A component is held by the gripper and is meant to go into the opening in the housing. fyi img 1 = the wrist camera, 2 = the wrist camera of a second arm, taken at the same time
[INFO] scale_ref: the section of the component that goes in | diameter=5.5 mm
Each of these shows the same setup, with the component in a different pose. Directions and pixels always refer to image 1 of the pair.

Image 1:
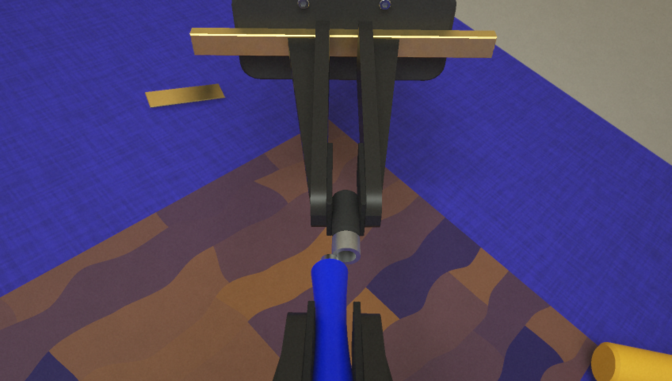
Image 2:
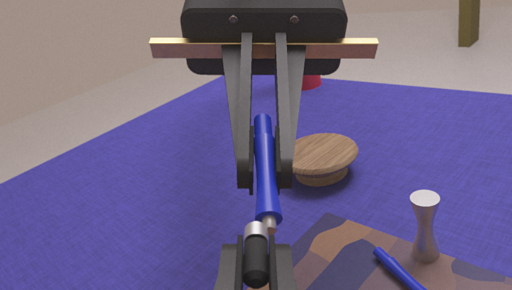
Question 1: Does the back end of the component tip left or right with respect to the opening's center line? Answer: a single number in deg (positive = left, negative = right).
-1.9

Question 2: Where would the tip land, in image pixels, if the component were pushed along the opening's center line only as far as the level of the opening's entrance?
(329, 258)

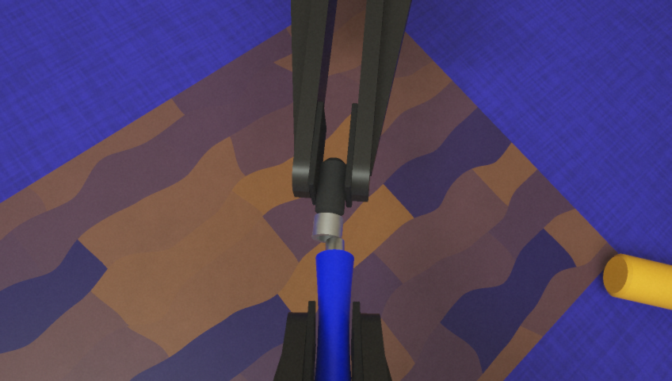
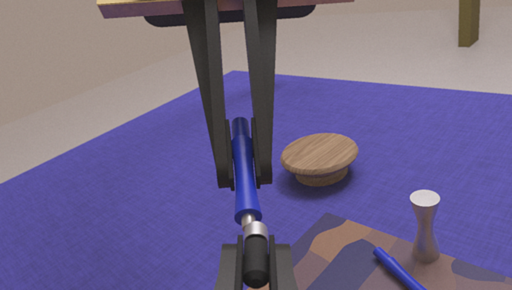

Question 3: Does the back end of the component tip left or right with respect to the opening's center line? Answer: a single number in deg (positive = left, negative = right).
-3.9

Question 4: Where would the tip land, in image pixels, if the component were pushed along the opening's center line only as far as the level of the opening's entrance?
(335, 239)

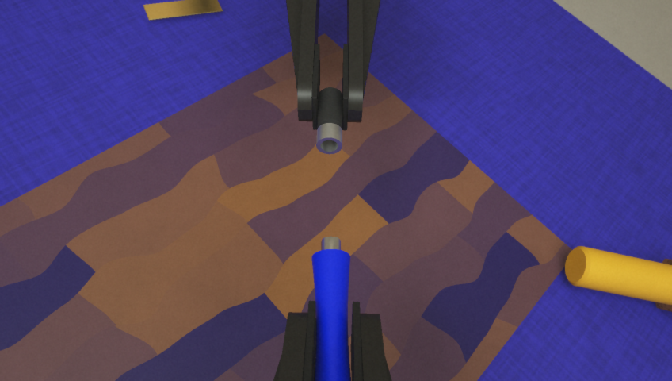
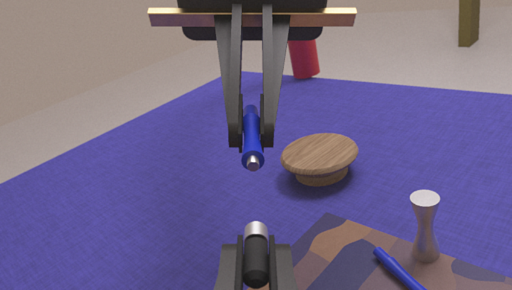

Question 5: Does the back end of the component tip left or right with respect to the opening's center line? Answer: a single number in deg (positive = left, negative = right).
-1.7

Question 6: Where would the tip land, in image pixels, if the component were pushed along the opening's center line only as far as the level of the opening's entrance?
(333, 138)

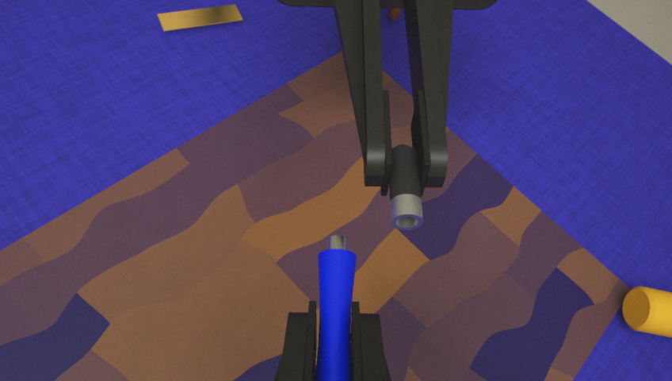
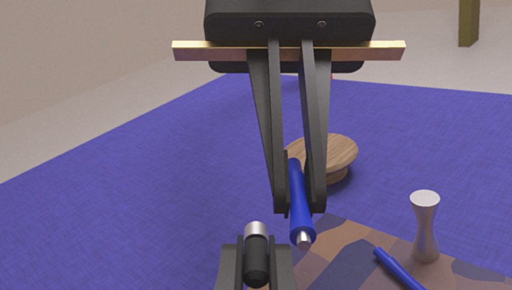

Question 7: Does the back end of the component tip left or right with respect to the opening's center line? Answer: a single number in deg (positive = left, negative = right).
+1.1

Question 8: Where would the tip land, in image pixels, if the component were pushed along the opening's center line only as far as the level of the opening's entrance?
(337, 236)
